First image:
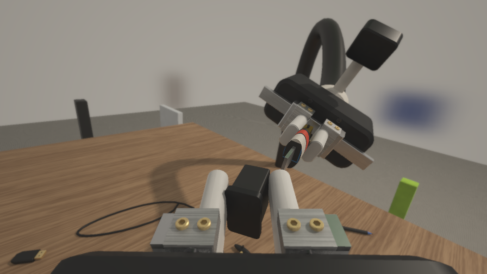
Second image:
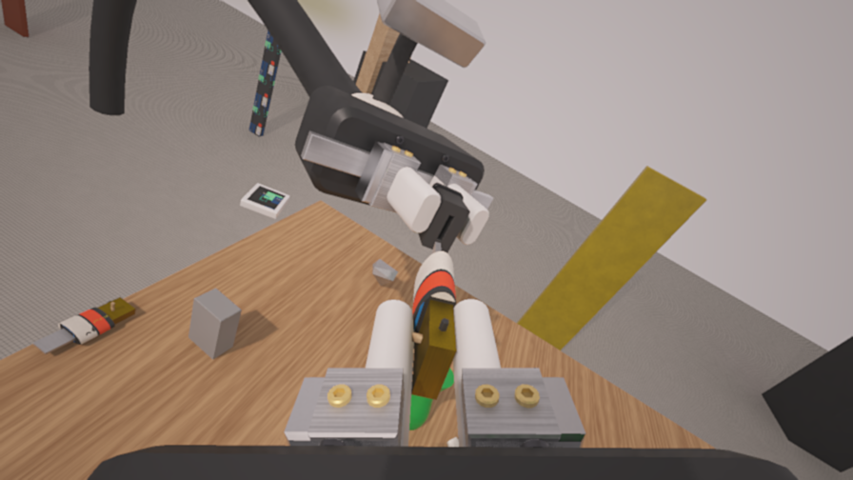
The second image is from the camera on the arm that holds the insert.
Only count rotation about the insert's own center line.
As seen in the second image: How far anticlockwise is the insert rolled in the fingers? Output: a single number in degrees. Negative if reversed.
-16
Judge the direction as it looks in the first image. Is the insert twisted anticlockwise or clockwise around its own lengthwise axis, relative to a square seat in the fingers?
anticlockwise
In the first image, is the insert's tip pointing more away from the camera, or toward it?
toward
